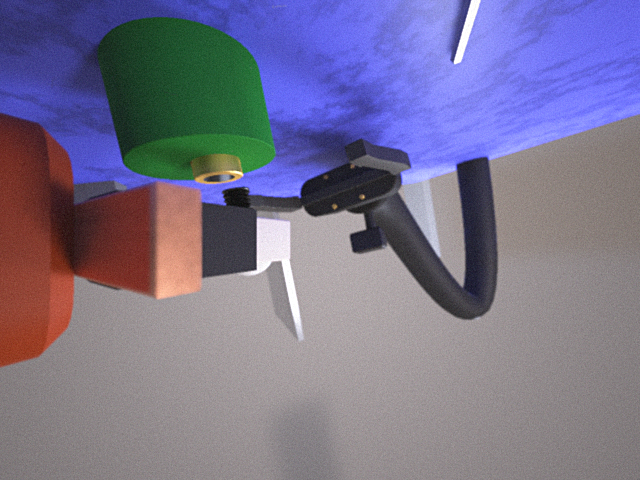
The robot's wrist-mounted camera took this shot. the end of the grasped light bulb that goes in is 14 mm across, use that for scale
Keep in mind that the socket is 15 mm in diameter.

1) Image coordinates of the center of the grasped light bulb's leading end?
[235, 189]

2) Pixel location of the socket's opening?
[219, 178]

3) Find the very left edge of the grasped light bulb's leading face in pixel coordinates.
[221, 191]

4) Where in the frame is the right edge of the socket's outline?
[234, 176]

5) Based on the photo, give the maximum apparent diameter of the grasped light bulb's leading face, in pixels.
28 px

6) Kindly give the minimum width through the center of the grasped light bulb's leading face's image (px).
5 px

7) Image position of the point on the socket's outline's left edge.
[203, 180]

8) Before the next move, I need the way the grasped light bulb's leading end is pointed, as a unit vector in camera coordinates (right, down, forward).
[-0.19, -0.98, -0.07]

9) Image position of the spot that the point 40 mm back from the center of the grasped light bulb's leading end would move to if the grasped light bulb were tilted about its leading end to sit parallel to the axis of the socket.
[252, 268]

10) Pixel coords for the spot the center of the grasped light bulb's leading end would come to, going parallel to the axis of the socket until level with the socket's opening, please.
[232, 174]

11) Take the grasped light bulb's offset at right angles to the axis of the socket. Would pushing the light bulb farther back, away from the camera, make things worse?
No

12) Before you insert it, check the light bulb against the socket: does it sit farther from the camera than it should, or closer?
Closer

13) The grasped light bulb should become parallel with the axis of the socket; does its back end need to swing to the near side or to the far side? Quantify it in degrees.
0 degrees
